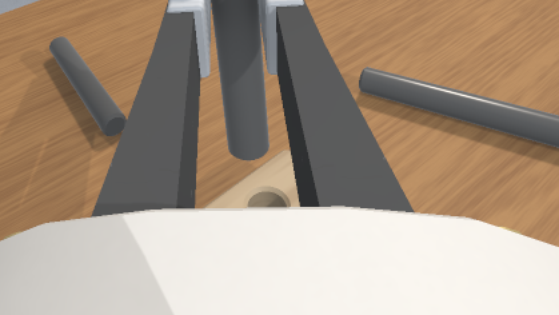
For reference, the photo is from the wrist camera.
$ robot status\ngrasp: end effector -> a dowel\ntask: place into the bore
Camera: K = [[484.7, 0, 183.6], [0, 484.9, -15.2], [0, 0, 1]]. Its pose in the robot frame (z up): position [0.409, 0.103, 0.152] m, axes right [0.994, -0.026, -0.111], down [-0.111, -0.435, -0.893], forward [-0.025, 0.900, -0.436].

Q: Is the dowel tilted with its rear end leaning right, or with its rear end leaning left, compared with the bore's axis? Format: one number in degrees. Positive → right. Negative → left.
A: -1
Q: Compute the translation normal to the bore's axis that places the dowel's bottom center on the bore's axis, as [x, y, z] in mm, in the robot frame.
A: [4.4, 0.1, 0.0]
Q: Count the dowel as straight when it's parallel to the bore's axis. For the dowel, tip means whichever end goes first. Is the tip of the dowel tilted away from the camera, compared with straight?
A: No
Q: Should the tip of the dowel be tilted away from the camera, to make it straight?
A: Yes
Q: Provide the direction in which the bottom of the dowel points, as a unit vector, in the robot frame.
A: [0.02, -0.05, -1.00]
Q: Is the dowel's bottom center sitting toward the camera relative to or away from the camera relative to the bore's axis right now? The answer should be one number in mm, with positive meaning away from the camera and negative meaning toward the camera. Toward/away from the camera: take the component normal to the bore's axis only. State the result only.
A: -0.6
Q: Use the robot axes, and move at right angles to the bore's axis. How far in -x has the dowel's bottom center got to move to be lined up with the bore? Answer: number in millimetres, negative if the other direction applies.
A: -4.4
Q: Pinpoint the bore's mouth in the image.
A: (266, 205)
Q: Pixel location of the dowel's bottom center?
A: (248, 148)
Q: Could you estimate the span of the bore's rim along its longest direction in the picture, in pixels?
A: 40 px
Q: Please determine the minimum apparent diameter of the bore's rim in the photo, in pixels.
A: 33 px
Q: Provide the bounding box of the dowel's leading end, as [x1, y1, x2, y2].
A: [232, 138, 264, 160]
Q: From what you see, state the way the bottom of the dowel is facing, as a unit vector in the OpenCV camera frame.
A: [0.13, 0.91, 0.39]
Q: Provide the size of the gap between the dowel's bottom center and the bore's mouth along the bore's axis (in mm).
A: 24.2 mm
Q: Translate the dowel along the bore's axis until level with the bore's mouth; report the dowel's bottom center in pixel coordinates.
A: (252, 206)
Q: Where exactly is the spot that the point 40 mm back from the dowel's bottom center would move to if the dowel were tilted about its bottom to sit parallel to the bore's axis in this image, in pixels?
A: (240, 31)
